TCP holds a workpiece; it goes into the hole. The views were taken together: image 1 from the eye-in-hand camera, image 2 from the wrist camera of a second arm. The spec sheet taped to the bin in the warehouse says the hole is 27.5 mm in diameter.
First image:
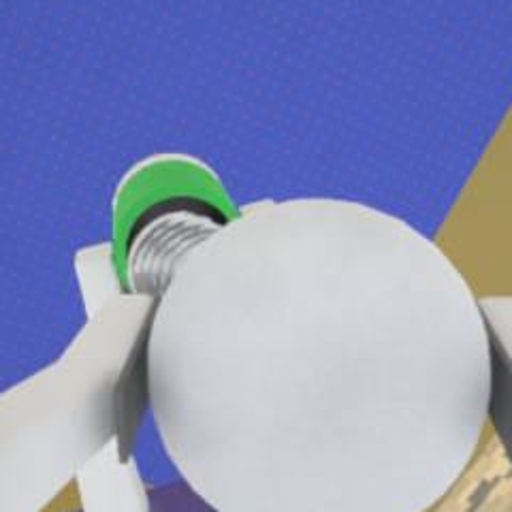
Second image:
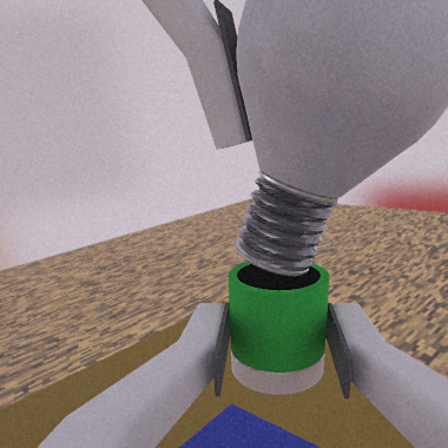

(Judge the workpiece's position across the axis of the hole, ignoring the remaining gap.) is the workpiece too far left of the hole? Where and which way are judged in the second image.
yes

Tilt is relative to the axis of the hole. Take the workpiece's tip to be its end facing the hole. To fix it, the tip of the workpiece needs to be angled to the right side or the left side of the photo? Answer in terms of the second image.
It needs to be angled to the right side.

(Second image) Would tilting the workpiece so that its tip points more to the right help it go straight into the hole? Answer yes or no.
yes

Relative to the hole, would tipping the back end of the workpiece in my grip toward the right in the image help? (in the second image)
No

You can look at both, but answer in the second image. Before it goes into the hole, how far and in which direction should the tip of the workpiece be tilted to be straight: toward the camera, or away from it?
3.4° toward the camera
